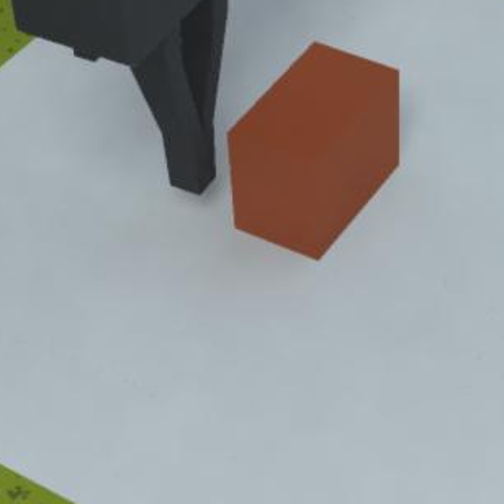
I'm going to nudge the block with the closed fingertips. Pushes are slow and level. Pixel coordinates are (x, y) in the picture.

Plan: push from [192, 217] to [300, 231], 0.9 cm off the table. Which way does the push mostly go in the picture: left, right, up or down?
right

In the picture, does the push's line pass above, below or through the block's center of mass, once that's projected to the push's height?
Below it

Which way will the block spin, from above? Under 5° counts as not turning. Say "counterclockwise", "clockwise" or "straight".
counterclockwise
